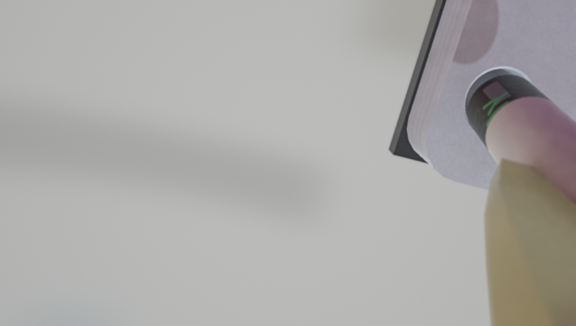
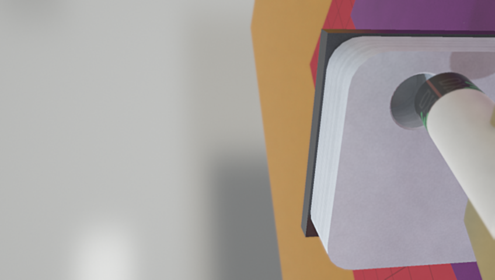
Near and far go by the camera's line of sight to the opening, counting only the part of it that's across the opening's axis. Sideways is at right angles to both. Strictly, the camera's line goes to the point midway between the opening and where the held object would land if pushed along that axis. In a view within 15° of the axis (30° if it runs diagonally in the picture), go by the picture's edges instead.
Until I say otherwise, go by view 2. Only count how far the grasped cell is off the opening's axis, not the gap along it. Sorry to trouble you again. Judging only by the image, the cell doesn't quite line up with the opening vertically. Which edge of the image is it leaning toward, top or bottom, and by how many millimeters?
Top, 3.8 mm
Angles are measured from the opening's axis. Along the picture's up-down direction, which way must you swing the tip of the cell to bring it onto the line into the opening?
Downward
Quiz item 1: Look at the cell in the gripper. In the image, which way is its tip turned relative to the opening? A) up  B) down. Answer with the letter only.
A
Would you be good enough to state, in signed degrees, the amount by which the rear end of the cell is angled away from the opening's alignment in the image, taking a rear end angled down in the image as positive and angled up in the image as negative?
+8.5°
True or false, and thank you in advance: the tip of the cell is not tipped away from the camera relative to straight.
False
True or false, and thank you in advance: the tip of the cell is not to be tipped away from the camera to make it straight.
True
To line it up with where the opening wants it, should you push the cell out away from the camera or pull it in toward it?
Push out
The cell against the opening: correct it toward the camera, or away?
away
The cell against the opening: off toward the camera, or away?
toward the camera
